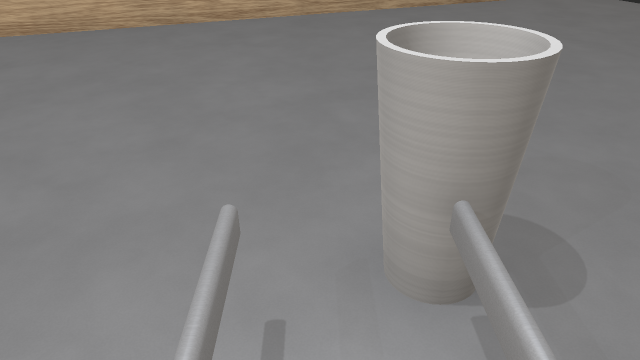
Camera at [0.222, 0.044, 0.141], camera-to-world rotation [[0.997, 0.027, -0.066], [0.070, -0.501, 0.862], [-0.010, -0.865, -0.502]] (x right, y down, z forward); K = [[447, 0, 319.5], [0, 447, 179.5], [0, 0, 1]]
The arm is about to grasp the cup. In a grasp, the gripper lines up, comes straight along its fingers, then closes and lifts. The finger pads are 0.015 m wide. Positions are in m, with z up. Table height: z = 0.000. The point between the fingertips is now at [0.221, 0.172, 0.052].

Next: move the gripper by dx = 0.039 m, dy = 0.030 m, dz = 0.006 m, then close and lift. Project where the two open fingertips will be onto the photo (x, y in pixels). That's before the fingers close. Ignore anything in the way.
[352, 165] and [538, 162]

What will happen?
It's held firmly, and lifts cleanly.

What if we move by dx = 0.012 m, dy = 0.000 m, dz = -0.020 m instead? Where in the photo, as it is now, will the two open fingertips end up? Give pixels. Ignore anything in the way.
[276, 266] and [475, 263]

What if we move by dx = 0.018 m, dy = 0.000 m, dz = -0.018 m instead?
[293, 262] and [494, 258]

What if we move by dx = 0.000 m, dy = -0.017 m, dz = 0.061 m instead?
[198, 55] and [497, 50]

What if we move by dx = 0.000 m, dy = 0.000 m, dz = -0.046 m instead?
[251, 314] and [434, 311]

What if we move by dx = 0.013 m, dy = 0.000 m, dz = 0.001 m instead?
[275, 219] and [488, 215]

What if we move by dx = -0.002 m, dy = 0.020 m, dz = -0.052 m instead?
[255, 289] and [420, 286]

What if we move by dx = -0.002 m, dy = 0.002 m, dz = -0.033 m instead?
[244, 287] and [433, 283]

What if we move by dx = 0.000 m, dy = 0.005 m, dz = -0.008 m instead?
[245, 230] and [446, 226]
